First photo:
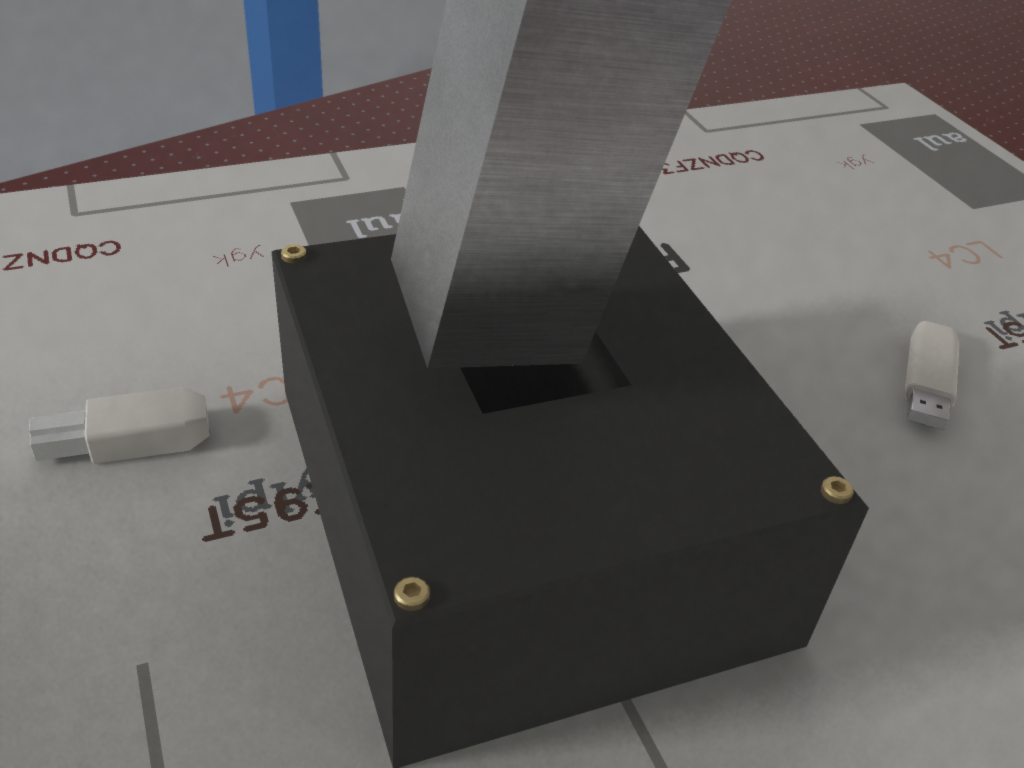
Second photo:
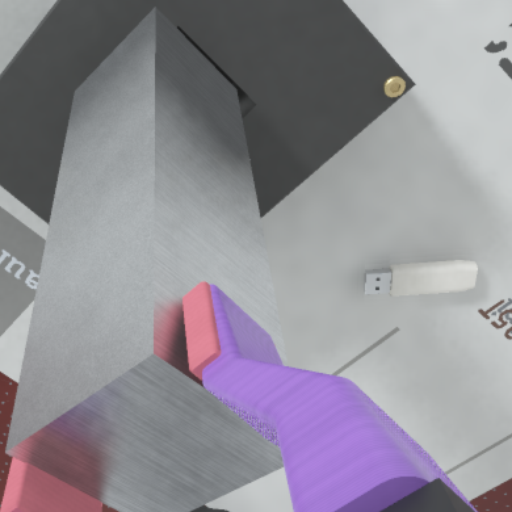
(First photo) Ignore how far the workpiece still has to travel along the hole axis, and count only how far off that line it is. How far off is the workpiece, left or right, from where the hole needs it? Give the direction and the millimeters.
12.4 mm left
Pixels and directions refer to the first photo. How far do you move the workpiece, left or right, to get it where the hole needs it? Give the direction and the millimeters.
12.4 mm right
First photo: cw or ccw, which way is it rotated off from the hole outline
cw
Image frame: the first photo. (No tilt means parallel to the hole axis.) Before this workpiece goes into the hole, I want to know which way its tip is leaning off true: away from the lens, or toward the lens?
Away from the lens
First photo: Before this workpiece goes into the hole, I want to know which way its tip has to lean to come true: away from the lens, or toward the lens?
Toward the lens
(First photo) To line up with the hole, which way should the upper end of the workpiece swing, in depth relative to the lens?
Away from the lens
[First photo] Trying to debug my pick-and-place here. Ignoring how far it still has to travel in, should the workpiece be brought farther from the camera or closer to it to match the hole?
Farther
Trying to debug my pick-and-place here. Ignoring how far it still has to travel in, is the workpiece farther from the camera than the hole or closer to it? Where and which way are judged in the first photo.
Closer
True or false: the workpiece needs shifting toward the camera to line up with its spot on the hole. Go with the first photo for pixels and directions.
False
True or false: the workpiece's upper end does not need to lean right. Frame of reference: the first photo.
true
